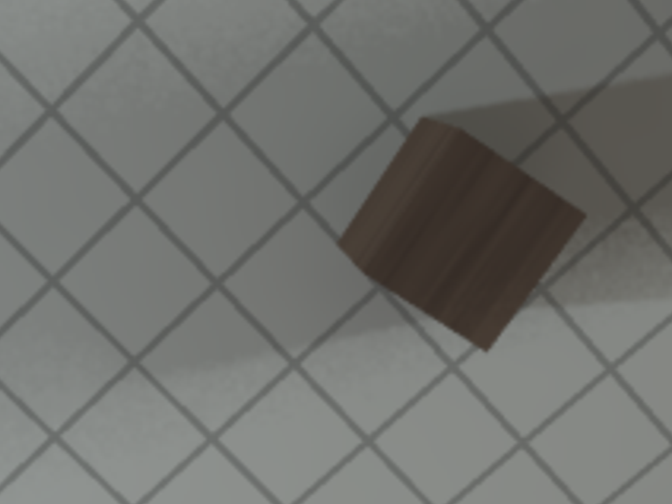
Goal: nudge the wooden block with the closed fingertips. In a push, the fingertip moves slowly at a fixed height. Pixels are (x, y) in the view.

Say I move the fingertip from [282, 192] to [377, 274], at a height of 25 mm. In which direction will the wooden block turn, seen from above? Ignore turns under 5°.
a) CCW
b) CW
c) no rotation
a
